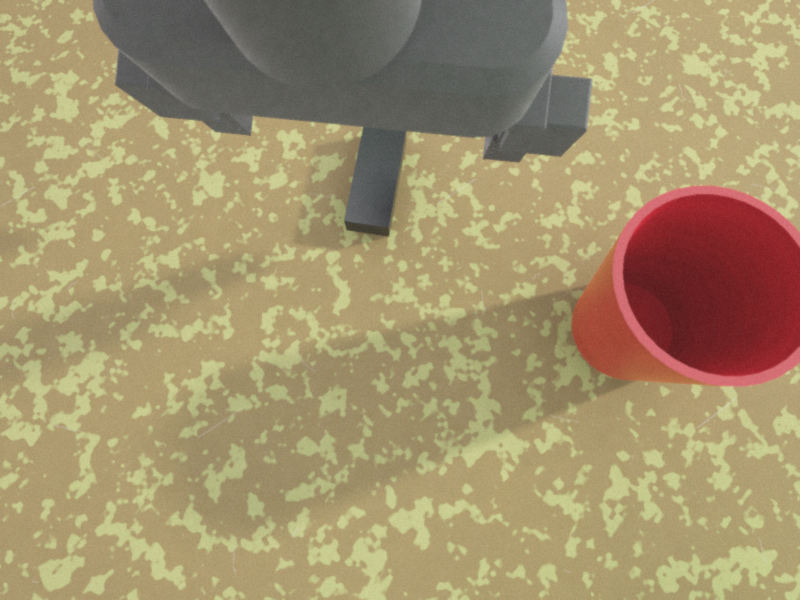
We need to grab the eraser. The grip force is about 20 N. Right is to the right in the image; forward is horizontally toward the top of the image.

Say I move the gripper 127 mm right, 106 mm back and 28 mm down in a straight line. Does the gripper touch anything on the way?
Yes
